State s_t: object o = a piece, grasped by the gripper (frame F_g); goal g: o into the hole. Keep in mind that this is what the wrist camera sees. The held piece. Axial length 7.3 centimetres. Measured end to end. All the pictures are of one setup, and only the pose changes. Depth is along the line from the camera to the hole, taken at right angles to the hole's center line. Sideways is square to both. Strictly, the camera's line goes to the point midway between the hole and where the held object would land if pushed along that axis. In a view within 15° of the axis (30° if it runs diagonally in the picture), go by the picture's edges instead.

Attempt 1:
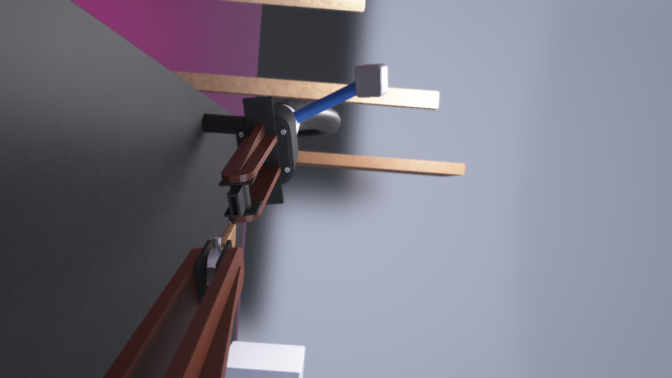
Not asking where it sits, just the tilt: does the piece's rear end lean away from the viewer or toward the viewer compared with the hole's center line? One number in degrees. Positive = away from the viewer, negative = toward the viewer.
-13
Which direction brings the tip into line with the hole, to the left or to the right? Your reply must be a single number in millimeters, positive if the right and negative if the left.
-6.0
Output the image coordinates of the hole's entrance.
x=234, y=206

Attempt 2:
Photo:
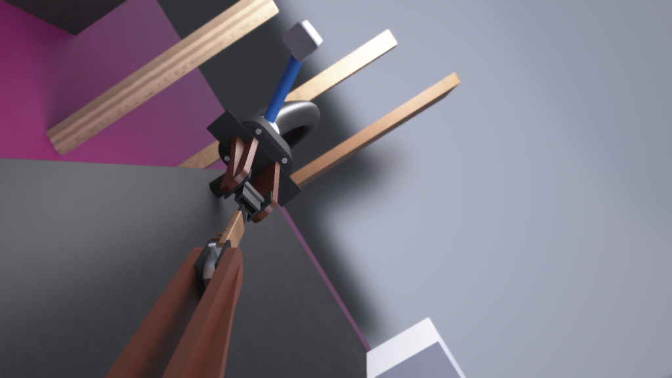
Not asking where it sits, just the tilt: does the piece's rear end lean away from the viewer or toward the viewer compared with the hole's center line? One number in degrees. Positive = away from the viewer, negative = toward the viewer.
+5
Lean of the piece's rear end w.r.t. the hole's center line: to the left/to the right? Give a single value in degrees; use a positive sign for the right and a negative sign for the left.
-7
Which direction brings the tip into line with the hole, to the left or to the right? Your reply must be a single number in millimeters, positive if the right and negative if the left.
+1.4
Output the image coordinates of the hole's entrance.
x=247, y=205

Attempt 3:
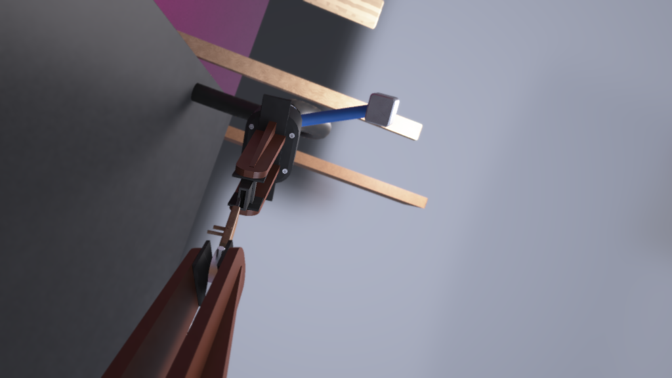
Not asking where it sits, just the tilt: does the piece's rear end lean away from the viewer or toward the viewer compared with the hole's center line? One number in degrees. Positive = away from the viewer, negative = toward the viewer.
+3
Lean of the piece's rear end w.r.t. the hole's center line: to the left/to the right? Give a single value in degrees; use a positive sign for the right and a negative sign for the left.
+5
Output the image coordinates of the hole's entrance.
x=242, y=199

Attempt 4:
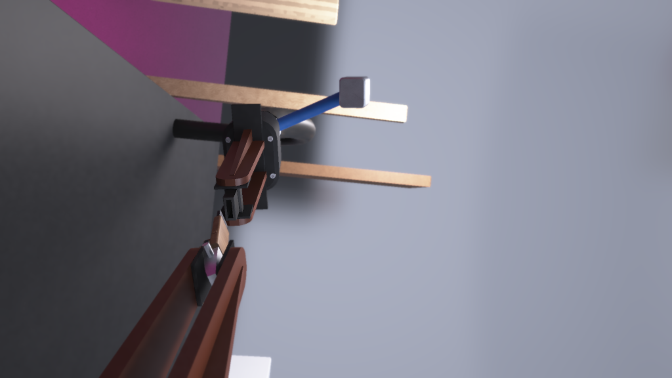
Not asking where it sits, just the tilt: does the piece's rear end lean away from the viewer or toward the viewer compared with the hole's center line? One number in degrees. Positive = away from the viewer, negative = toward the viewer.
-5
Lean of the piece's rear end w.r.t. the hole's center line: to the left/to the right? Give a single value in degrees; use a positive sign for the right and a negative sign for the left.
+6
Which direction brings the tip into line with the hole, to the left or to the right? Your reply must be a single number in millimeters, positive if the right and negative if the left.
+2.0
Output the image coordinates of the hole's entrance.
x=229, y=209

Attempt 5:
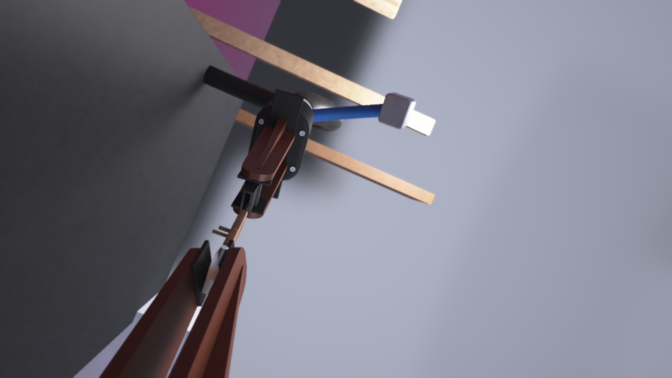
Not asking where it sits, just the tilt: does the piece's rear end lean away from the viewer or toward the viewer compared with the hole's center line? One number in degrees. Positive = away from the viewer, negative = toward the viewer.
-1
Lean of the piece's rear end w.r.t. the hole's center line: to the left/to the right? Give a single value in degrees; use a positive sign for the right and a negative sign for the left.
0
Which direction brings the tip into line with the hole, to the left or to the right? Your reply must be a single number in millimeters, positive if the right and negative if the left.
-2.0
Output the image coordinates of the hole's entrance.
x=246, y=202

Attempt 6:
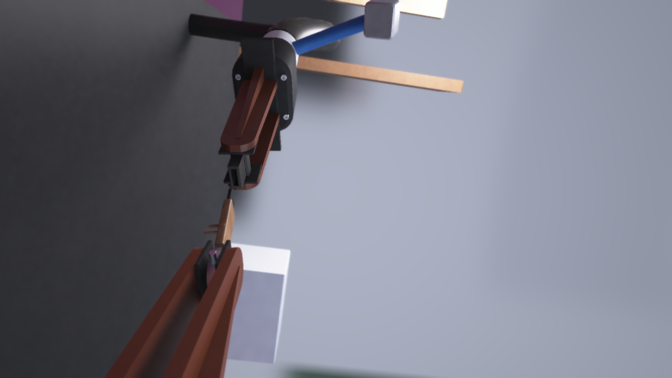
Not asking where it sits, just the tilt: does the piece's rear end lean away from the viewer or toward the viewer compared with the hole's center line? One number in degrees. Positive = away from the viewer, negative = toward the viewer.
-4
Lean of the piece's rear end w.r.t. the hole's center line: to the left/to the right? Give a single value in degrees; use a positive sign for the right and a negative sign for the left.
+4
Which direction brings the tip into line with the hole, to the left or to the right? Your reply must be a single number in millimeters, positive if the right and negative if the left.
-1.5
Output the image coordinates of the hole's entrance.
x=234, y=177

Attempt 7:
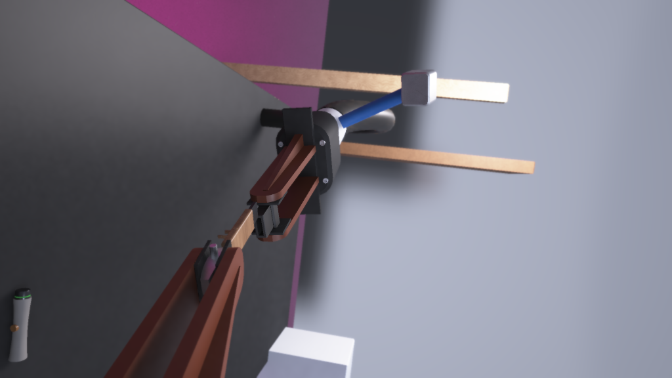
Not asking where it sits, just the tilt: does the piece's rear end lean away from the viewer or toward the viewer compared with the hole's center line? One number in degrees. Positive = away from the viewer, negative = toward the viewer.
-1
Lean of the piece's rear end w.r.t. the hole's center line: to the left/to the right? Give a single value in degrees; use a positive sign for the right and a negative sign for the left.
+2
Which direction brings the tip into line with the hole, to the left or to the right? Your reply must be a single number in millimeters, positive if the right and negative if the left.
+7.6
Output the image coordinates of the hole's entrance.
x=259, y=226

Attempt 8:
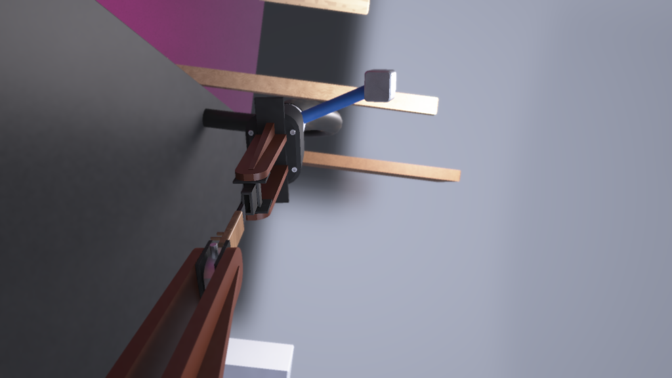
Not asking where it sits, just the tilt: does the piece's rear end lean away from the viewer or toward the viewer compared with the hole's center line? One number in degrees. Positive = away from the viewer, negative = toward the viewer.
0
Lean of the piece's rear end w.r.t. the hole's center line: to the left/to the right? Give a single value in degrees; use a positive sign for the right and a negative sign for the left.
0
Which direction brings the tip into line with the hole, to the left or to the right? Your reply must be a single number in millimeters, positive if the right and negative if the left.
0.0
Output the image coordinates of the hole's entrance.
x=247, y=203
